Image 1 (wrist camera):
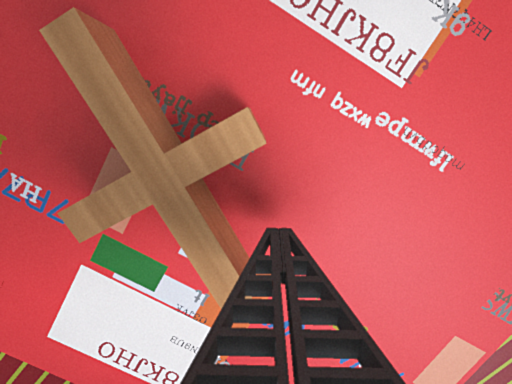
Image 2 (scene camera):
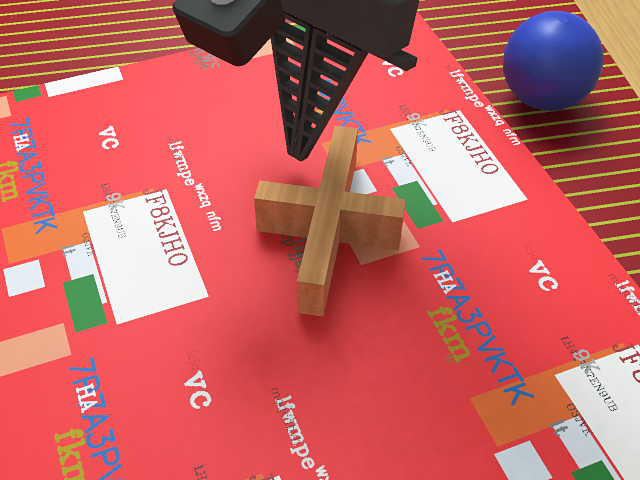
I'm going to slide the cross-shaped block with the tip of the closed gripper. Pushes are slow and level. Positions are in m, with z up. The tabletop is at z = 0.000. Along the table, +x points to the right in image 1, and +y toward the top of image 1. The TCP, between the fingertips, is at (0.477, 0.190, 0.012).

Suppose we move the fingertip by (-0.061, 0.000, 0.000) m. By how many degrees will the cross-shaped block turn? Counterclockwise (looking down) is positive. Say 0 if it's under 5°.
-43

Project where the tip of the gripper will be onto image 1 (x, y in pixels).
(145, 232)

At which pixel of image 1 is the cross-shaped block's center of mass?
(169, 172)

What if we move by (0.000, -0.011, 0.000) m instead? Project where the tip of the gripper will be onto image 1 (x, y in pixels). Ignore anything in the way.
(278, 255)
